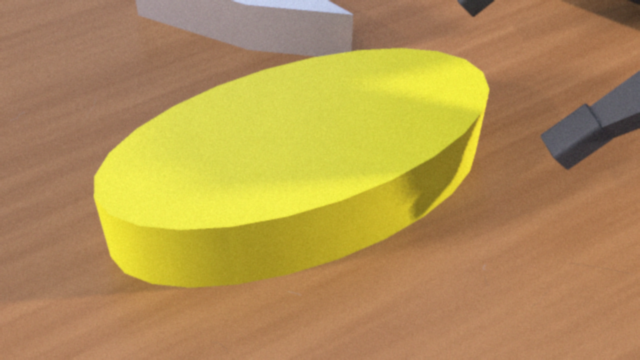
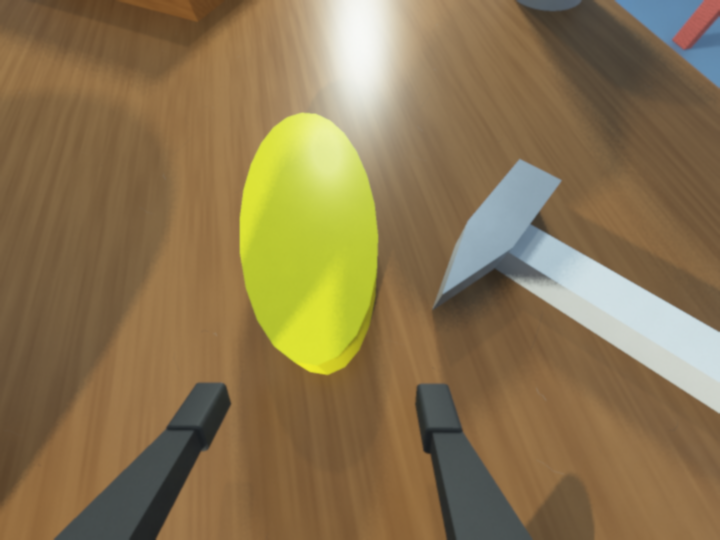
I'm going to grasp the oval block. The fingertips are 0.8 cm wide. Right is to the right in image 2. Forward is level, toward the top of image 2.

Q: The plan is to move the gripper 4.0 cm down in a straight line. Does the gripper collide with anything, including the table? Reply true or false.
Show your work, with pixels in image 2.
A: Path of the gripper's tip: (321, 394) to (334, 398)
Height above the table: 2.6 cm to -1.4 cm
After 2.2 cm, a finger hits the table at (429, 407).
Answer: true
